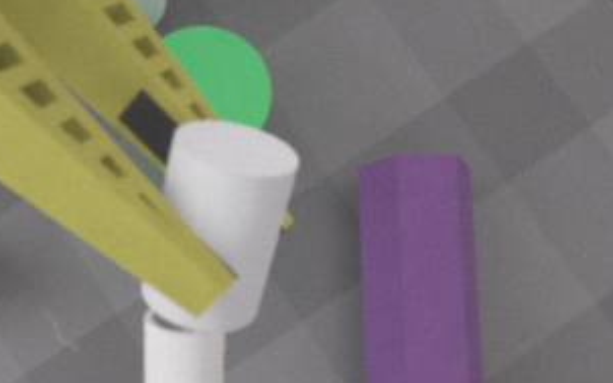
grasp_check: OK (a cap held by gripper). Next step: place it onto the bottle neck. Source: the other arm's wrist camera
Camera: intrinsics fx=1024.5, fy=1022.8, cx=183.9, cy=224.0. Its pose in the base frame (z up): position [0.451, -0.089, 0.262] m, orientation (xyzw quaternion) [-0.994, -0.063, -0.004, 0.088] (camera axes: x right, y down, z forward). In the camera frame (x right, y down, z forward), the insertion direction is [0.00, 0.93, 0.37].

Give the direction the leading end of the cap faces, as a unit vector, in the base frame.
[-0.09, -0.79, -0.60]
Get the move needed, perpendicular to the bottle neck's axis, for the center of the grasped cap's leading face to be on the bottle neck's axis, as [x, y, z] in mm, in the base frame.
[-2.1, 0.3, -0.9]
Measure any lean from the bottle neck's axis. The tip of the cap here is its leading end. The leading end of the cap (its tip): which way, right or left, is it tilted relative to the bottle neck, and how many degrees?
Left, 12°
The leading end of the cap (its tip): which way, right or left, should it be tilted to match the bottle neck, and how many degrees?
Right, 12°
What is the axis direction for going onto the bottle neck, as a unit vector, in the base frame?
[0.12, -0.84, -0.53]
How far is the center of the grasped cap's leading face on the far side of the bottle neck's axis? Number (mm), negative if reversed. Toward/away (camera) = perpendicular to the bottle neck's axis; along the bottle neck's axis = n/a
-1.0
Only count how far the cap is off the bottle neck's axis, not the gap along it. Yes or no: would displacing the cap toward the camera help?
No
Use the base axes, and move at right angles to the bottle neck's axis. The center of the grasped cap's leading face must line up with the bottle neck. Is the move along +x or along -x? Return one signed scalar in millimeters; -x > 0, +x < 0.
2.1
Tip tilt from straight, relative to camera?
6° away from the camera.
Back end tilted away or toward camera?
toward
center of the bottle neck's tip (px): (184, 316)
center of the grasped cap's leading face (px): (199, 299)
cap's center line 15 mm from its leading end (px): (222, 204)
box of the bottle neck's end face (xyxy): [144, 299, 224, 334]
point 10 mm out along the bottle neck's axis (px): (184, 250)
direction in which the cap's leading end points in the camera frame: [-0.20, 0.87, 0.46]
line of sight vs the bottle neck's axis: 63°
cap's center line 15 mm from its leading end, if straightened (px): (199, 197)
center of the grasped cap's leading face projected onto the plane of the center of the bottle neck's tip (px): (199, 319)
